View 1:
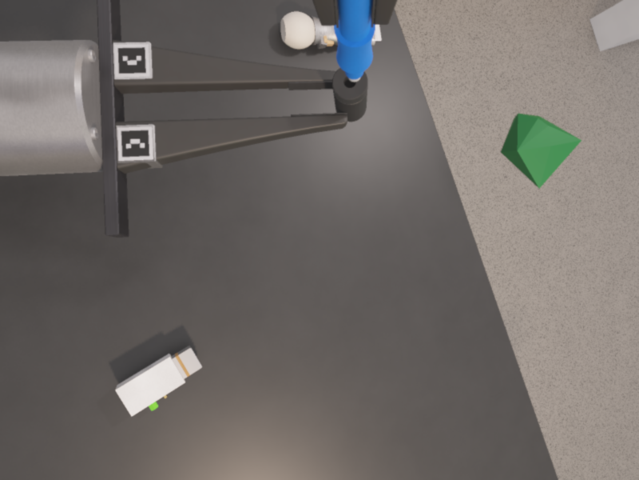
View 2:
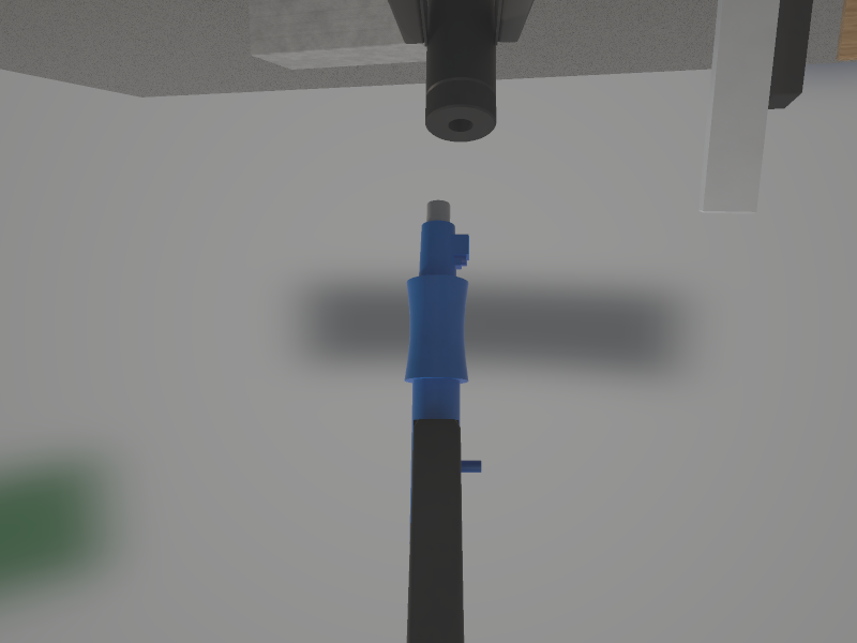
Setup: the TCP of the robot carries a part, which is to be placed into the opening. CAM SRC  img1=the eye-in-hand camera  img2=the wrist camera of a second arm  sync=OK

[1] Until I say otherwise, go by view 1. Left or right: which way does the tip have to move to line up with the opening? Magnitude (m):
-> Left, 0.0019 m
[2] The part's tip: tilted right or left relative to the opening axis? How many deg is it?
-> 0 deg
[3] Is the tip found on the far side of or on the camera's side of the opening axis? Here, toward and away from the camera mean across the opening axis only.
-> Camera's side
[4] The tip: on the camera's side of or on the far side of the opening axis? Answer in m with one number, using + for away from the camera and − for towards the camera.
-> -0.0047
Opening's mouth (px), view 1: (349, 81)
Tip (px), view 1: (354, 75)
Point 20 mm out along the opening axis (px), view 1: (349, 62)
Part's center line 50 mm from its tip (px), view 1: (354, 7)
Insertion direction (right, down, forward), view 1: [0.06, 0.05, 1.00]
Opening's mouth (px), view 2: (460, 125)
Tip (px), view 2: (438, 204)
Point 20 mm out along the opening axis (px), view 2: (460, 210)
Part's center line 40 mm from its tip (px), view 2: (436, 387)
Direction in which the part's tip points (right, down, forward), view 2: [0.01, -0.98, 0.21]
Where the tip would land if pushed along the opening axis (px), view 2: (439, 129)
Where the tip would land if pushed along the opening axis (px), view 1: (354, 92)
